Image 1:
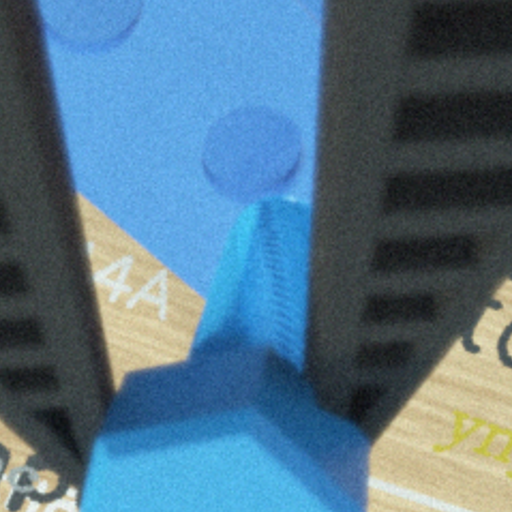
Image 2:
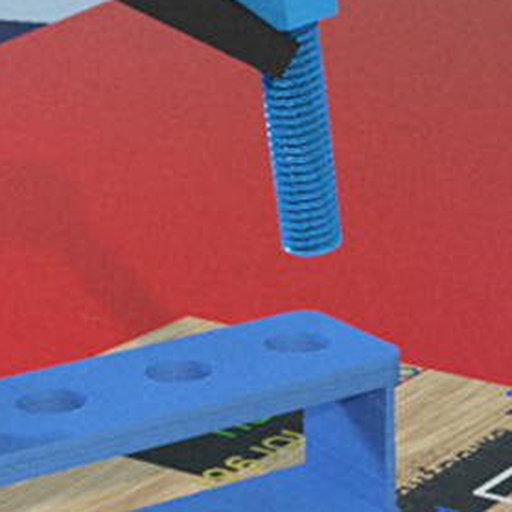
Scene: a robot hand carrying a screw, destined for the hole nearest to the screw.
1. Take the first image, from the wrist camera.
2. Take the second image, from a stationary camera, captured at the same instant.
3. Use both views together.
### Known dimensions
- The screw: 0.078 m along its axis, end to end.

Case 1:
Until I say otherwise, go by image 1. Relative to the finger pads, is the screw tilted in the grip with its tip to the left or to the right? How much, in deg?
Right, 9 degrees

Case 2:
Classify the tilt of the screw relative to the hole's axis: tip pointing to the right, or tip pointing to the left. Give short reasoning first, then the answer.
Tip at (282, 246)
50 mm back along its center line: (245, 406)
If it were straight, that would be at (328, 428)
The difference has a component of 75.5 px to the left
At about 9.04 px/mm, that's 75.5 / 9.04 = 8.4 mm
Its tail end leans asin(8.4 / 50) = 10° that way, so its tip points to the right
Final answer: Right

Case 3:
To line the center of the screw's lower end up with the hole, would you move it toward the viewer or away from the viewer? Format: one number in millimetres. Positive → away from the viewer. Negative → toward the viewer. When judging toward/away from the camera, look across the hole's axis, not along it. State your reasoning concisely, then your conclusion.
Image 1: tip at (282, 246), hole at (254, 157)
Image 2: tip at (312, 243), hole at (297, 342)
Let g be the gap along the axis, d the offset away from image 1's camera, and s the offset to the right in image 1
s ≈ 0.8 mm
In image 1 it looks 13.2 mm out along the axis: 0.35 g + 0.94 d - 0.01 s = 13.2
In image 2 it looks 25.1 mm out along the axis: 0.94 g + 0.01 d + 0.33 s = 25.1
Solving: g = 26.4 mm, d = 4.2 mm
Final answer: -4.2

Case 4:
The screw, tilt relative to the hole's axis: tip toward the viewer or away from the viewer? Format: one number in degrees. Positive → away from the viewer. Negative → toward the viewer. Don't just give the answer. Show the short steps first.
Tip at (282, 246)
50 mm back along its center line: (245, 406)
If it were straight, that would be at (328, 428)
The difference has a component of 37.0 px toward the viewer
At about 7.67 px/mm, that's 37.0 / 7.67 = 4.8 mm
Its tail end leans asin(4.8 / 50) = 6° that way, so its tip points away from the viewer
Final answer: +6
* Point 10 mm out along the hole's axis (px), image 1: (259, 179)
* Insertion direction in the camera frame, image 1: [-0.12, -0.51, 0.85]
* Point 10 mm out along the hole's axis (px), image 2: (296, 305)
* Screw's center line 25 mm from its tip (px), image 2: (301, 153)
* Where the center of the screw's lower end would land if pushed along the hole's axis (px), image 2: (313, 340)
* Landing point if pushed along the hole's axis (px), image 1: (265, 180)
